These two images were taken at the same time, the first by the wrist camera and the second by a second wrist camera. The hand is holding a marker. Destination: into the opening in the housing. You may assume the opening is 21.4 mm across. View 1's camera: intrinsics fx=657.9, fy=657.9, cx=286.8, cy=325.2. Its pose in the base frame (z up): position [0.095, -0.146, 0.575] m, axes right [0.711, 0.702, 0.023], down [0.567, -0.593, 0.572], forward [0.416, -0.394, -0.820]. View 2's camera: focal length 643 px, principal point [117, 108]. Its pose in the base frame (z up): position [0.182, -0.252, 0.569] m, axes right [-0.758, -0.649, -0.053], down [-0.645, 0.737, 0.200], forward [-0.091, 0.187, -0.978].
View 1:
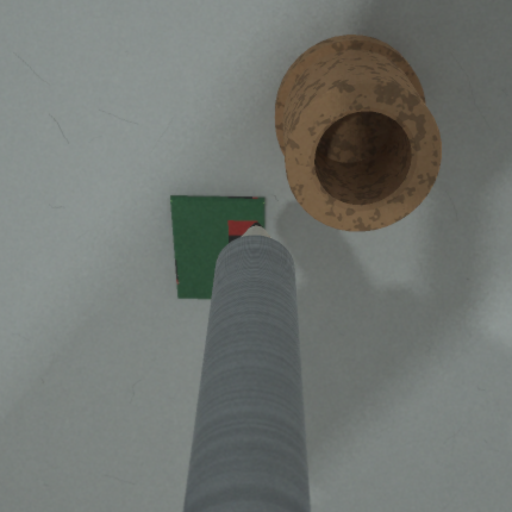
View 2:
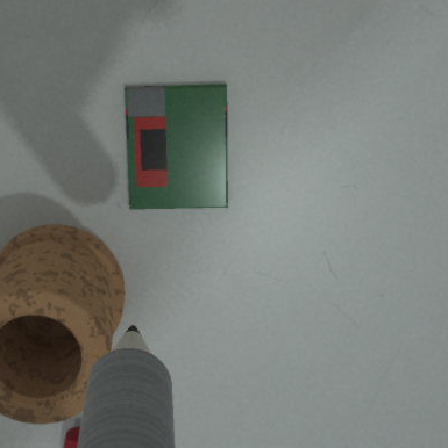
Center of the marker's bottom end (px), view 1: [256, 225]
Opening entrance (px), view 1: [363, 161]
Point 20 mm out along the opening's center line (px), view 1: [375, 199]
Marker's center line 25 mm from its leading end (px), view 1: [254, 285]
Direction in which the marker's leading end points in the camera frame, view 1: [-0.02, -0.57, 0.82]
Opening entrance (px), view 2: [35, 359]
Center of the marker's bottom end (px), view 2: [133, 328]
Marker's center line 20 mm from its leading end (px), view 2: [129, 387]
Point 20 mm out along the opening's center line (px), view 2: [16, 418]
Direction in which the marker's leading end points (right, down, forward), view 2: [0.05, -0.20, 0.98]
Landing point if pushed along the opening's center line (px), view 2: [134, 310]
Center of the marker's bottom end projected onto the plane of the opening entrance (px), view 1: [257, 210]
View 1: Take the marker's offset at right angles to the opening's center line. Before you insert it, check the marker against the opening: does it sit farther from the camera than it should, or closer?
Farther
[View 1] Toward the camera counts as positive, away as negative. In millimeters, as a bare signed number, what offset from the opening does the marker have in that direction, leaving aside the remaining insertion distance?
-8
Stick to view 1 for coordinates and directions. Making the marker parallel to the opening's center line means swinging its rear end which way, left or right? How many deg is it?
0°
